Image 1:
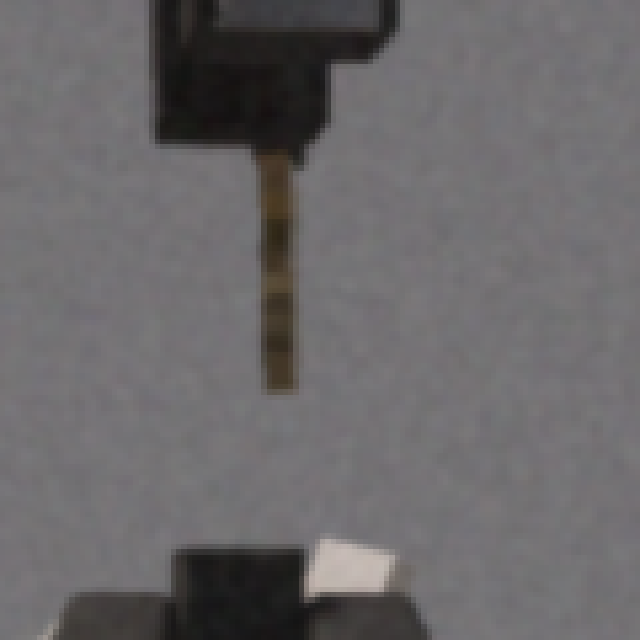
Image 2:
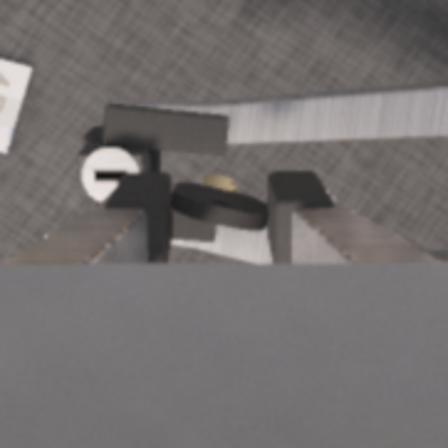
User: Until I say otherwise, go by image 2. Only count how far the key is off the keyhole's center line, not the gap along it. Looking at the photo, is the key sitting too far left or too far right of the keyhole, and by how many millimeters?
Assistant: Too far right, 26.4 mm
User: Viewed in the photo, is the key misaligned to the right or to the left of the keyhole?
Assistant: Right
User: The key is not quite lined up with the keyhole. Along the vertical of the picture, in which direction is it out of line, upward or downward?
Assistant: Upward
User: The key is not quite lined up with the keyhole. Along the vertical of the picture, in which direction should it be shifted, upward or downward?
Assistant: Downward
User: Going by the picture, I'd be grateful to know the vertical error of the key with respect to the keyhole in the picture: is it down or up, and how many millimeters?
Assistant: Up, 1.0 mm
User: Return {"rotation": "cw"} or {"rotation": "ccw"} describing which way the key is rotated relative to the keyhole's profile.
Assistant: {"rotation": "cw"}
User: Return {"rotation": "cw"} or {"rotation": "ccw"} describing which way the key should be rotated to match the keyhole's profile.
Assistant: {"rotation": "ccw"}
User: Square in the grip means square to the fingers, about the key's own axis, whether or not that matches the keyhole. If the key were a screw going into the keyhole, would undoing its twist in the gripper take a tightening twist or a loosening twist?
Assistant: It would take a loosening twist of 14 degrees.
